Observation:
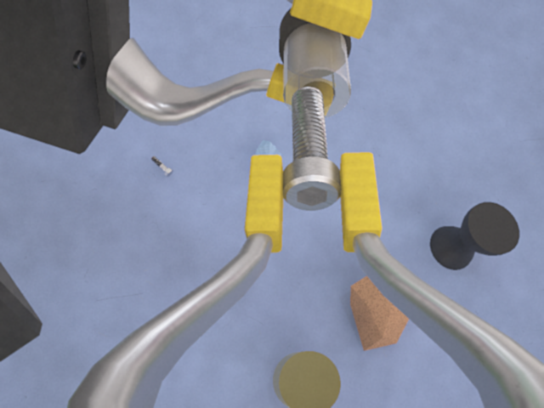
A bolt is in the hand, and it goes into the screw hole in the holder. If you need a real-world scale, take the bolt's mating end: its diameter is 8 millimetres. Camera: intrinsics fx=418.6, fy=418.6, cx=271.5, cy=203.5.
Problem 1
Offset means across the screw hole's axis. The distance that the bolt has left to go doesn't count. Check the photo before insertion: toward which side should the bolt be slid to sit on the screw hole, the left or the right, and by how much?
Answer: The right, 2 mm
